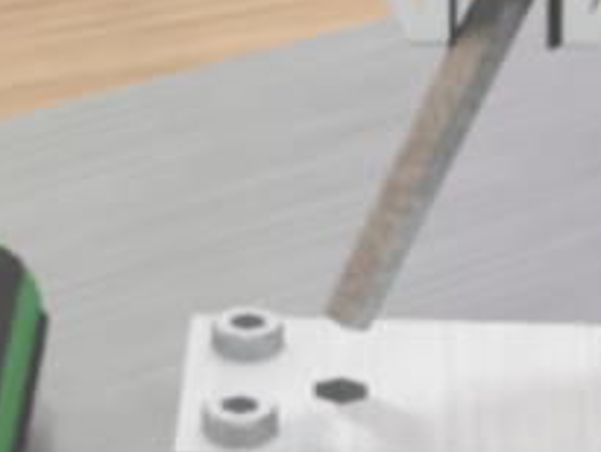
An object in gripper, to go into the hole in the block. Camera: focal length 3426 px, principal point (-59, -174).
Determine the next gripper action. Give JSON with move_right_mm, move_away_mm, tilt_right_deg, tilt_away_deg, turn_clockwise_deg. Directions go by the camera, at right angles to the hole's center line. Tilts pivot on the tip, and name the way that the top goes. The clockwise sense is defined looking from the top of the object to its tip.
{"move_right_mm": -0.4, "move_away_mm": -0.9, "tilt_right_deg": -23, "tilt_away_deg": 4, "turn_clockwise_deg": 0}
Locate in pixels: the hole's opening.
(340, 390)
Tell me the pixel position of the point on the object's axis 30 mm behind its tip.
(481, 43)
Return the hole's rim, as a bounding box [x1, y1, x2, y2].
[313, 377, 368, 404]
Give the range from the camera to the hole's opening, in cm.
31.9 cm
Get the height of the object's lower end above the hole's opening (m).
0.007 m
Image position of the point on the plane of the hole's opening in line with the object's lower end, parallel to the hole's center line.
(345, 386)
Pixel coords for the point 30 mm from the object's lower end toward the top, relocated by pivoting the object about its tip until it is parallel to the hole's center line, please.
(346, 7)
